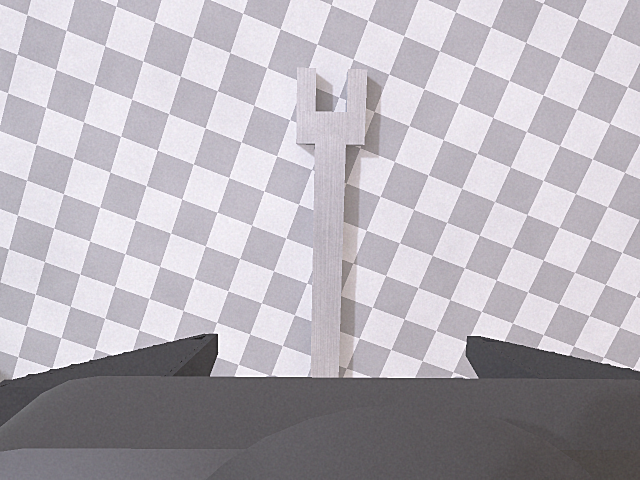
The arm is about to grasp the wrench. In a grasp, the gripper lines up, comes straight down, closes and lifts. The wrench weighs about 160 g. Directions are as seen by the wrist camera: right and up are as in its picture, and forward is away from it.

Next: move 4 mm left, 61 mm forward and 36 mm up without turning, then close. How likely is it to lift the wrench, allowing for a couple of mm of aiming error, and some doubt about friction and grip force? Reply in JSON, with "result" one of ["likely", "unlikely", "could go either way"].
{"result": "likely"}

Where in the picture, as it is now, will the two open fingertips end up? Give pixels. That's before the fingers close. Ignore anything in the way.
(243, 232) and (409, 234)

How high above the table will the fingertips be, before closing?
5 mm

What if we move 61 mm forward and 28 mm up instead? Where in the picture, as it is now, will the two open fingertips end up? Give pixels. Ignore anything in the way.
(251, 248) and (417, 250)
